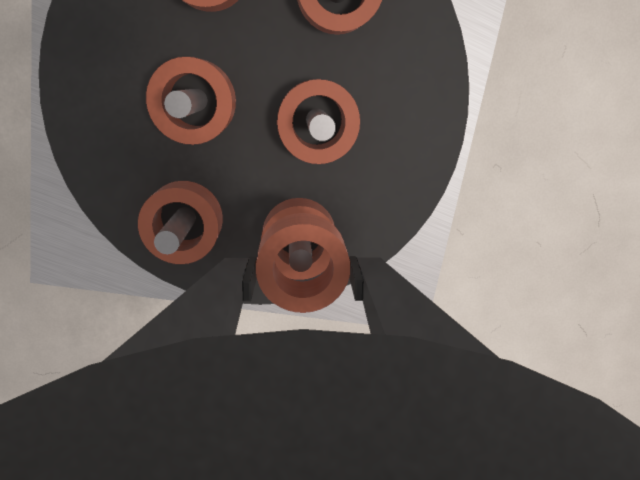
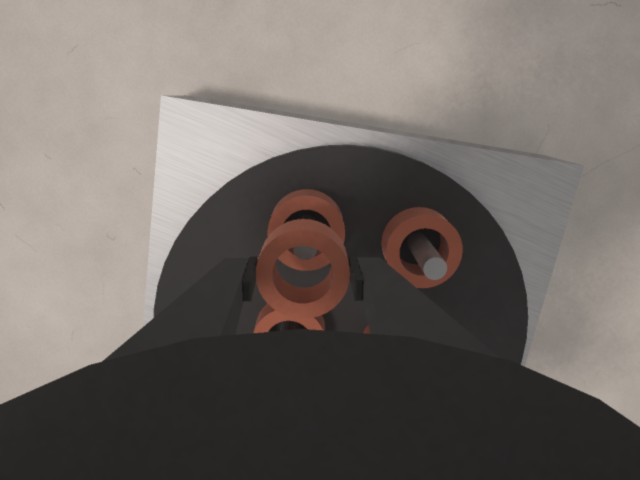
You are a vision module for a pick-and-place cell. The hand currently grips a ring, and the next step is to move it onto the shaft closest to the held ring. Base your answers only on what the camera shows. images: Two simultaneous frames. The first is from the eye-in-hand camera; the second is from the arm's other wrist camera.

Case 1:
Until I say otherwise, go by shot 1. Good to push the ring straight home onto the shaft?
Yes. It's lined up and straight, so push it straight on.
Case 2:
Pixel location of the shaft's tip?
(300, 260)
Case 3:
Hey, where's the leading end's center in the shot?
(302, 255)
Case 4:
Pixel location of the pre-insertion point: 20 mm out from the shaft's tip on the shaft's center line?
(302, 284)
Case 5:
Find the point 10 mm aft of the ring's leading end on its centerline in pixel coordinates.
(303, 265)
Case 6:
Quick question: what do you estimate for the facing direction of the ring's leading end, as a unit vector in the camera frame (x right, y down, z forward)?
[-0.05, -0.30, 0.95]
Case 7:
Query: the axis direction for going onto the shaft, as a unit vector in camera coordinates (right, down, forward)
[-0.06, -0.30, 0.95]
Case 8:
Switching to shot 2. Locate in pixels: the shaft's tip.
(305, 248)
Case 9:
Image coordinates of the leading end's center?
(303, 261)
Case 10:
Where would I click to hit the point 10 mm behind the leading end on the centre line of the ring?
(303, 271)
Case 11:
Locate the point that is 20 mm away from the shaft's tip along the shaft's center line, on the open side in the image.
(303, 268)
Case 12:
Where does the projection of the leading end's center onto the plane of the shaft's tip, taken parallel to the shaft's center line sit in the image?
(304, 258)
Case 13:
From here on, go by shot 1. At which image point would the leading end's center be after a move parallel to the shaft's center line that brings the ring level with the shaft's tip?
(302, 251)
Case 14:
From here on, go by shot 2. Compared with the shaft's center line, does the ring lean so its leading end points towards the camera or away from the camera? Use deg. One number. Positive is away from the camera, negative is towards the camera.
0.1
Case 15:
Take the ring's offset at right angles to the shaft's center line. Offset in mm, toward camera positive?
-3 mm
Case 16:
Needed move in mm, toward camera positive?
3 mm
